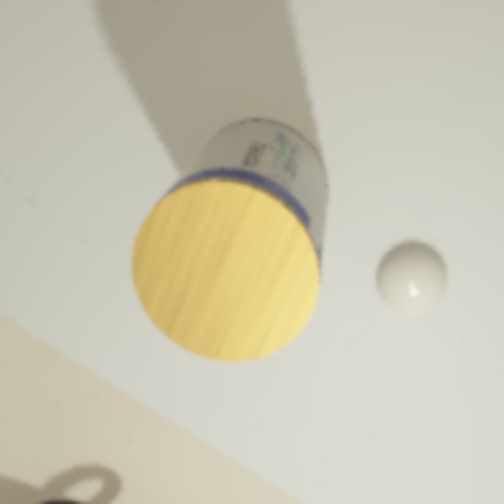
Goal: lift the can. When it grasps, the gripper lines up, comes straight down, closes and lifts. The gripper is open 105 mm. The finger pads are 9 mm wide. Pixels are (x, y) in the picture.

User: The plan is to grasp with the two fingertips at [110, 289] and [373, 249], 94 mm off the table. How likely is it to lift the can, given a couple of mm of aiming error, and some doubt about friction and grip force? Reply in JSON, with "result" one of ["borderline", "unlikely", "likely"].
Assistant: {"result": "likely"}
